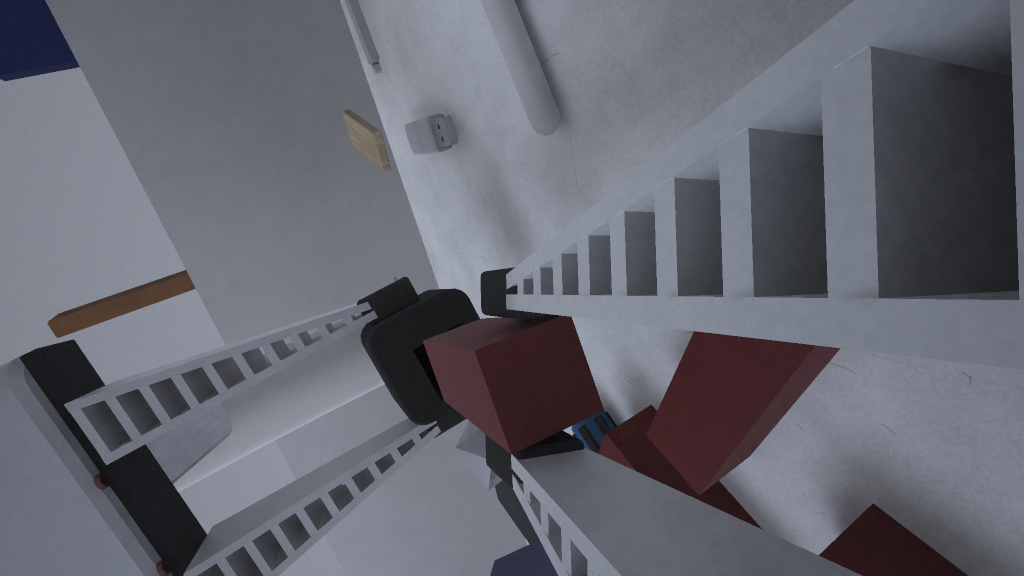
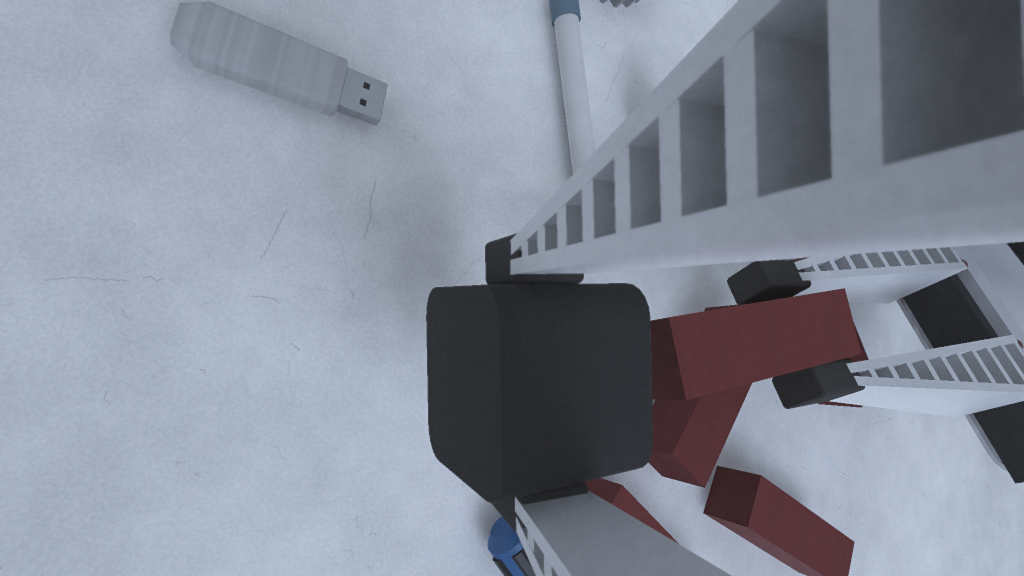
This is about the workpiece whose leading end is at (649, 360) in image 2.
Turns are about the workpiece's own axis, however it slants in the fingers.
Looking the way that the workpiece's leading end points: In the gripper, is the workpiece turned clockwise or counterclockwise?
Counterclockwise
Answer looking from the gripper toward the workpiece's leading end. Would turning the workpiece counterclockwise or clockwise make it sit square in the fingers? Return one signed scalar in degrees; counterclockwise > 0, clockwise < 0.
-17
